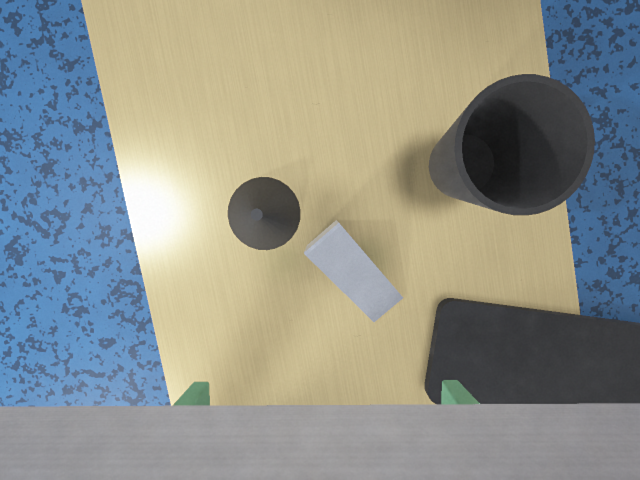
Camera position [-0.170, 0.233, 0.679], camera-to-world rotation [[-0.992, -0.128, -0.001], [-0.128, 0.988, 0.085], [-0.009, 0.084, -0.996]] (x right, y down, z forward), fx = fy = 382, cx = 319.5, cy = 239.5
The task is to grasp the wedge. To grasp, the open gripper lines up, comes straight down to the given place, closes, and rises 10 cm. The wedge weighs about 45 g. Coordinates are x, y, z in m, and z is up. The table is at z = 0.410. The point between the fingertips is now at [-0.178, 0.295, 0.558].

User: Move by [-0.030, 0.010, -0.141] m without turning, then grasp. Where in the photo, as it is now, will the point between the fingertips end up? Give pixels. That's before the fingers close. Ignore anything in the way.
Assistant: [364, 318]

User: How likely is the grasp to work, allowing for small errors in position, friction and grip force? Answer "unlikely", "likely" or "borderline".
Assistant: unlikely

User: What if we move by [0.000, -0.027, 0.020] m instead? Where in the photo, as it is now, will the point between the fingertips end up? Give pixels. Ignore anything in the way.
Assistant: [338, 339]

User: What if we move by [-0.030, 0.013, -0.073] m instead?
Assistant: [379, 360]

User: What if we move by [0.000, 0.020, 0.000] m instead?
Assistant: [317, 457]

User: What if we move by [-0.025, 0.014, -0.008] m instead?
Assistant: [389, 436]

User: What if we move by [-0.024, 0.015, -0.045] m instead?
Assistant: [372, 387]

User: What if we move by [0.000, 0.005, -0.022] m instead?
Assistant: [323, 384]
